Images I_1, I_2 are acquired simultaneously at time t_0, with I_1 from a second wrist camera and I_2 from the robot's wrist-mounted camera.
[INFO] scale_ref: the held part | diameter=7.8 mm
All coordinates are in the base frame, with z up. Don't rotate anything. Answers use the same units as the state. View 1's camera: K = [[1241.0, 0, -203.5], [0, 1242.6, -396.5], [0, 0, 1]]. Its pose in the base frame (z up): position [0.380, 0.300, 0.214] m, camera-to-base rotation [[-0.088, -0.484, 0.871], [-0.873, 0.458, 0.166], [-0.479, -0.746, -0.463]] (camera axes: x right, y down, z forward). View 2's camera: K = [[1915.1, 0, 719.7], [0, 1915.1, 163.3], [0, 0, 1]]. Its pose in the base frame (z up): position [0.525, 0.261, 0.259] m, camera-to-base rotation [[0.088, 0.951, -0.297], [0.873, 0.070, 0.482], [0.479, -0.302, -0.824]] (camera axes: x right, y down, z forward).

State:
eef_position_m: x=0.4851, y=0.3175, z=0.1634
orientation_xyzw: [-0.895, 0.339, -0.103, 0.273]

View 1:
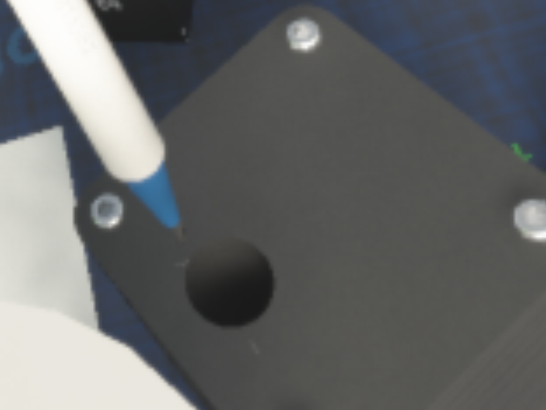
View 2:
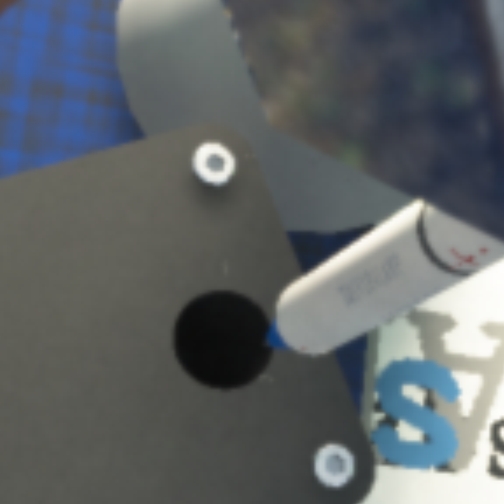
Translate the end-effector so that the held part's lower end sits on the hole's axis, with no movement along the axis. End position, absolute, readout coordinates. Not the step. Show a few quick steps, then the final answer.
Now at x=0.4851, y=0.3175, z=0.1634
Move by x=-0.0023, y=-0.0026, z=0.0000
x: 0.4851 - 0.0023 = 0.4828
y: 0.3175 - 0.0026 = 0.3149
z: 0.1634 + 0.0000 = 0.1634
Final answer: x=0.4828, y=0.3149, z=0.1634
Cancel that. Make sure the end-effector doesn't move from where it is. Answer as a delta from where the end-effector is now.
x=0.0000, y=0.0000, z=0.0000
